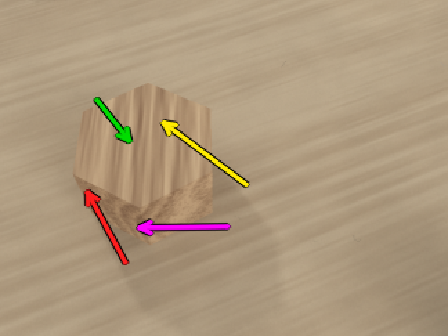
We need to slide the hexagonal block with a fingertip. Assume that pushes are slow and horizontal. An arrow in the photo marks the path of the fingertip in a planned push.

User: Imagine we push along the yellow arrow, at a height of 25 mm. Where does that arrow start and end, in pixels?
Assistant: From (246, 184) to (163, 122)

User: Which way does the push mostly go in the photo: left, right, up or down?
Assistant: left

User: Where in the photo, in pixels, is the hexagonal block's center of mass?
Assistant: (149, 163)

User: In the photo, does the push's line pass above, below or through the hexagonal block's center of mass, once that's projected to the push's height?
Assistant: Above it

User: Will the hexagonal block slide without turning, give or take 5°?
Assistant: No
